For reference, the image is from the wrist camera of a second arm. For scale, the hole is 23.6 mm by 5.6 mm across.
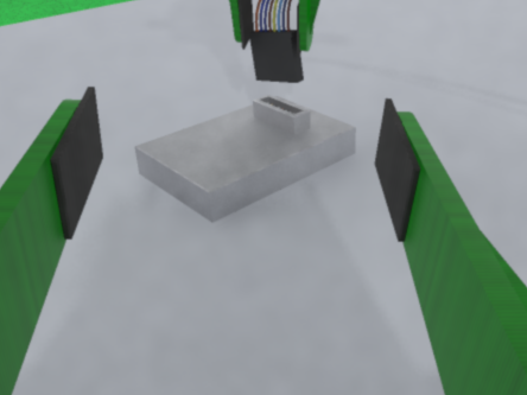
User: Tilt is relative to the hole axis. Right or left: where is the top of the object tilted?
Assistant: left
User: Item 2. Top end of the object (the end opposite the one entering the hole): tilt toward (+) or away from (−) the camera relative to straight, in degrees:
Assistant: -6.9°
